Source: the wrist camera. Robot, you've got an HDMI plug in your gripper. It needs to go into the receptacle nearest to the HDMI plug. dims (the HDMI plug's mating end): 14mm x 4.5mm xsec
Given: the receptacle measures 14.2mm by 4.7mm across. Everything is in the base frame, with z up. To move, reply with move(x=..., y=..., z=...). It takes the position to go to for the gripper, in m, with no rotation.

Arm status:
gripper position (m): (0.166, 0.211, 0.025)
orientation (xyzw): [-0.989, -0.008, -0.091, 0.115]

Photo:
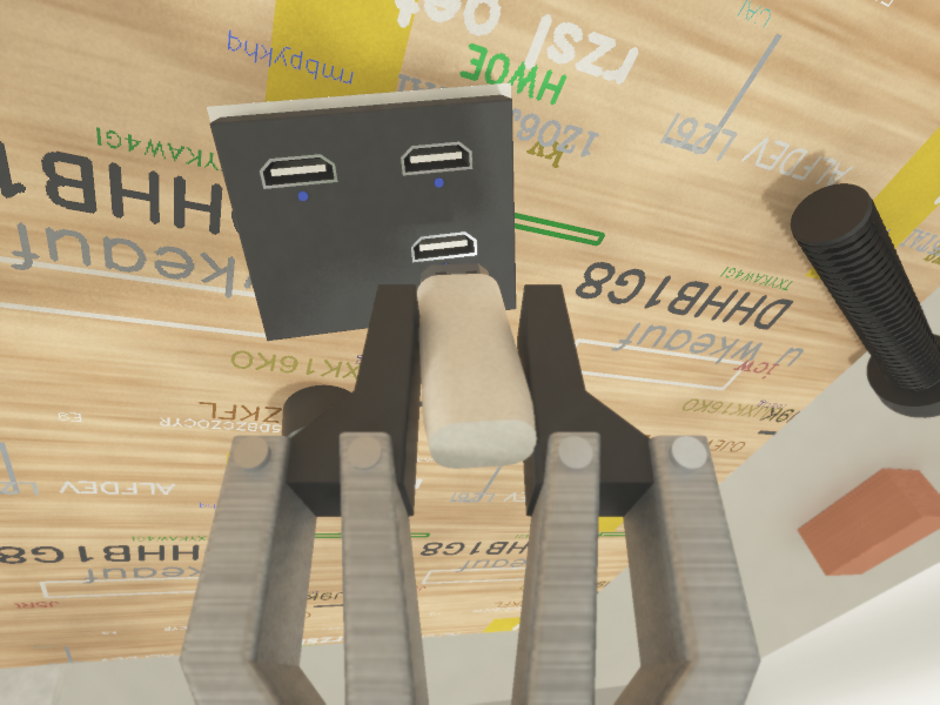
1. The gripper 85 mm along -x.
move(x=0.081, y=0.211, z=0.025)
